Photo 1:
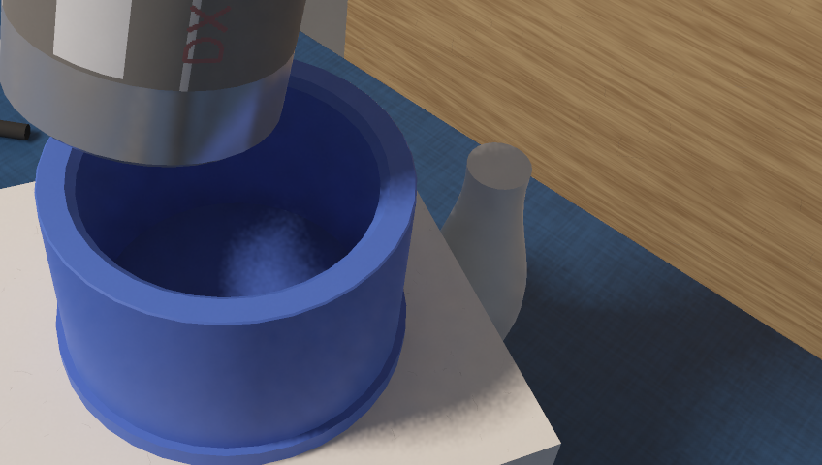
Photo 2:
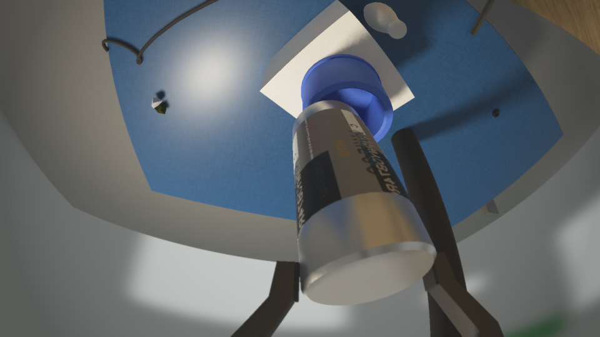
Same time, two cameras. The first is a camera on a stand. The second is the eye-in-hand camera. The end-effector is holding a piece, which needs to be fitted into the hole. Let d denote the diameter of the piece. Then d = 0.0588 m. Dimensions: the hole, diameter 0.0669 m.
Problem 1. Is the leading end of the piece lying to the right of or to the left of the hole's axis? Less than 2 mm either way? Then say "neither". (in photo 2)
Left
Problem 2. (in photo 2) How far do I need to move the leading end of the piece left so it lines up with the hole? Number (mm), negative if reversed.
-19.5
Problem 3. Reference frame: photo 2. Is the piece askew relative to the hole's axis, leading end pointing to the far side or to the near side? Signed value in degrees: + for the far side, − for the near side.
12
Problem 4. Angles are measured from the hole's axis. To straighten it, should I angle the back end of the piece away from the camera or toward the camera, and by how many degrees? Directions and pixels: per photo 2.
Away from the camera, 12 degrees
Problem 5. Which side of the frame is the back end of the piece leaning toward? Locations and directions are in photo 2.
Right
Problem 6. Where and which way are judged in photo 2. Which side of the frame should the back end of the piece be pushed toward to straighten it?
Left
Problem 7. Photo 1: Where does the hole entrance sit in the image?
(230, 171)
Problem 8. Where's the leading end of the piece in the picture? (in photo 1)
(144, 90)
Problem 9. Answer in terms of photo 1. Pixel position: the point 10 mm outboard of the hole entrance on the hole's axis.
(229, 139)
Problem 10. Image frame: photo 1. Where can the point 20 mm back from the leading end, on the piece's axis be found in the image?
(155, 7)
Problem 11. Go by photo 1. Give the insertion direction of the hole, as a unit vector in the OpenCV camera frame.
[-0.10, 0.66, 0.74]
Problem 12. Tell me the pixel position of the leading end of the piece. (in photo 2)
(327, 132)
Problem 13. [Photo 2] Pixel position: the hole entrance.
(348, 121)
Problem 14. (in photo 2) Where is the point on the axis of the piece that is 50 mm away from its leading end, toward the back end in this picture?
(339, 169)
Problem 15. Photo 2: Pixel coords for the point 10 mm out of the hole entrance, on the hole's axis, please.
(350, 129)
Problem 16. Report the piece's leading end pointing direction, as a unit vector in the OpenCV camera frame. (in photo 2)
[-0.05, -0.61, 0.79]
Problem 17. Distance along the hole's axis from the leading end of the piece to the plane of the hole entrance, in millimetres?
15.5 mm
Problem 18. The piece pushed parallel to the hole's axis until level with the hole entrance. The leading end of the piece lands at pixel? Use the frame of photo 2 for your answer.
(326, 120)
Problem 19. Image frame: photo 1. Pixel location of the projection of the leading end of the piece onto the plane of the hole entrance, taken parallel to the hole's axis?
(150, 141)
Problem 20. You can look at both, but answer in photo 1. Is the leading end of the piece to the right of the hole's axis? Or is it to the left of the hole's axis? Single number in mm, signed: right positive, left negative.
-16.9
